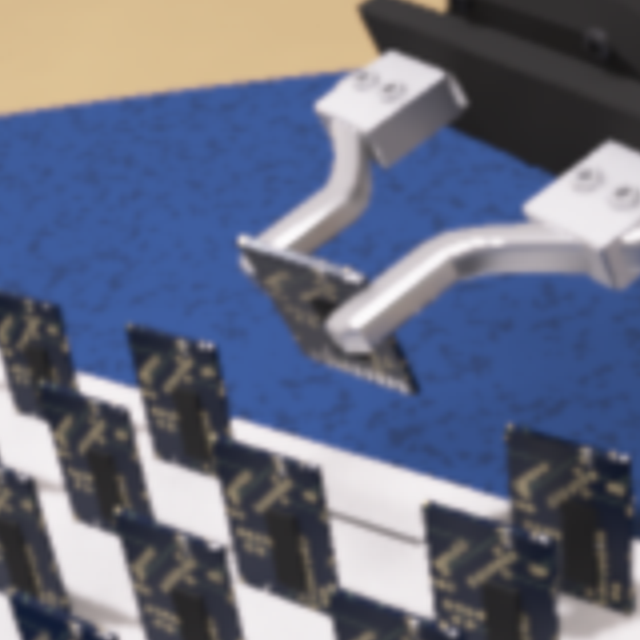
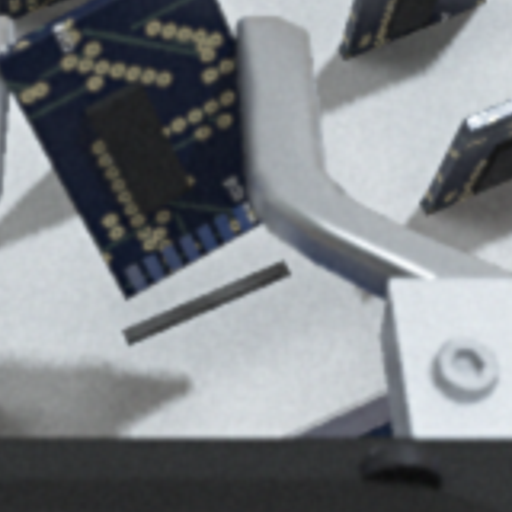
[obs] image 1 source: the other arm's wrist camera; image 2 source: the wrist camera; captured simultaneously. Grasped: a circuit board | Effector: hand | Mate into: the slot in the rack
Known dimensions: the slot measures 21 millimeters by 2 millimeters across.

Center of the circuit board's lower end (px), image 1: (362, 372)
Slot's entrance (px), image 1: (371, 526)
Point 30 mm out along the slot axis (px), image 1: (349, 371)
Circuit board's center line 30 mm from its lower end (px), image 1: (307, 272)
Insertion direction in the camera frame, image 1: [0.10, 0.80, 0.59]
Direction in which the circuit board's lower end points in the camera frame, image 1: [0.24, 0.37, 0.90]
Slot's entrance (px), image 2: (207, 302)
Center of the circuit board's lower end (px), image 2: (214, 246)
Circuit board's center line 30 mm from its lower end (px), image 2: (109, 33)
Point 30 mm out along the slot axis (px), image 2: (221, 224)
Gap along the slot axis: 29.3 mm
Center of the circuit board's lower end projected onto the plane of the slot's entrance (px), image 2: (201, 319)
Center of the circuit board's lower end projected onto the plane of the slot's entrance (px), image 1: (383, 524)
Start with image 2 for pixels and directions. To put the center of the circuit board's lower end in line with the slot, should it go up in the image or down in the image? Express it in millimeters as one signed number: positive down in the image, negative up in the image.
-1.9
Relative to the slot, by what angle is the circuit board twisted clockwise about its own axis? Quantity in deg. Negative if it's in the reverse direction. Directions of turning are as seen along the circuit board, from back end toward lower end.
-1.7
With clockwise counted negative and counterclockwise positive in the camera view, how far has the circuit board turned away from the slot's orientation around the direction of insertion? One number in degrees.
+1.7°
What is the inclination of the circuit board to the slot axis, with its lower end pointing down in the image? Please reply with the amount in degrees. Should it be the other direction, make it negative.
+23.1
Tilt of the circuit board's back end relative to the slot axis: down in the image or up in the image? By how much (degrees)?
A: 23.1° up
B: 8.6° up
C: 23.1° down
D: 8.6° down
A
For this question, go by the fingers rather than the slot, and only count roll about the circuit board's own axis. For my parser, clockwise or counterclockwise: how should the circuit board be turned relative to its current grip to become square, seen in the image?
clockwise
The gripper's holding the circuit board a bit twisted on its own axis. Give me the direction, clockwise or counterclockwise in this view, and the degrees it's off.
Counterclockwise, 20.0°
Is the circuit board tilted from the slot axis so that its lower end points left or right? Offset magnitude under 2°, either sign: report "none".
Right
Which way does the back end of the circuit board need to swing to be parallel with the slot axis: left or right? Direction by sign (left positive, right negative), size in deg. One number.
-20.4
